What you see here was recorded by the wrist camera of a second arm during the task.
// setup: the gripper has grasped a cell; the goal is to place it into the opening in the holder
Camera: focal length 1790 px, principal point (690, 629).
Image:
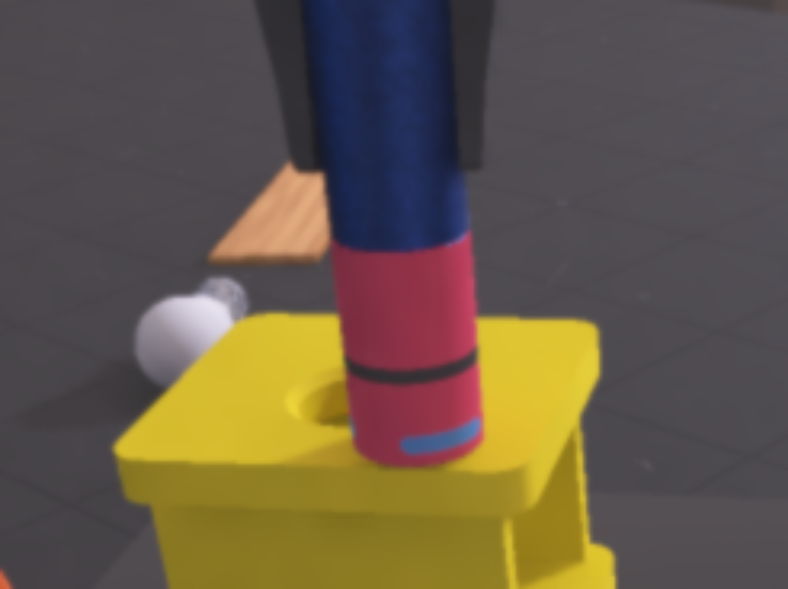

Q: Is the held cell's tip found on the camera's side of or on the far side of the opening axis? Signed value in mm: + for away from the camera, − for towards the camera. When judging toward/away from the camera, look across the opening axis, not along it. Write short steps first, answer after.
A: Bottom at (419, 441), opening at (367, 392)
Gap along the axis ≈ 0.4 mm
Pushed straight in, it lands at (419, 444)
Its miss has a component of 57.2 px towards the camera
Scale that way ≈ 3.6 px/mm
Offset = 57.2 / 3.6 = 15.9 mm
Answer: -15.9
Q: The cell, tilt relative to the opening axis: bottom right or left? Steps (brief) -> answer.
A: Bottom at (419, 441)
30 mm back along its center line: (394, 170)
If it were straight, that would be at (384, 171)
The difference has a component of 9.7 px right
At about 10.02 px/mm, that's 9.7 / 10.02 = 1.0 mm
Its back end leans asin(1.0 / 30) = 2° that way, so its bottom points left
Answer: left
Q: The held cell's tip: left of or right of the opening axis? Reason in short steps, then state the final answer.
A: Bottom at (419, 441), opening at (367, 392)
Gap along the axis ≈ 0.4 mm
Pushed straight in, it lands at (419, 444)
Its miss has a component of 44.4 px right
Scale that way ≈ 8.95 px/mm
Offset = 44.4 / 8.95 = 5.0 mm
Answer: right
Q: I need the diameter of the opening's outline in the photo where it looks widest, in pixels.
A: 143 px
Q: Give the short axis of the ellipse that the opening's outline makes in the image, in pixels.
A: 55 px
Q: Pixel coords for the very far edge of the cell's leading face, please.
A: (415, 415)
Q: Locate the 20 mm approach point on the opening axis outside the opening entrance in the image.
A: (343, 226)
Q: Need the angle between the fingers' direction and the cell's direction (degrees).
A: 13 deg
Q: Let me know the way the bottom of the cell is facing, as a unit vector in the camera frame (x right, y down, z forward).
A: [0.01, 0.86, 0.51]
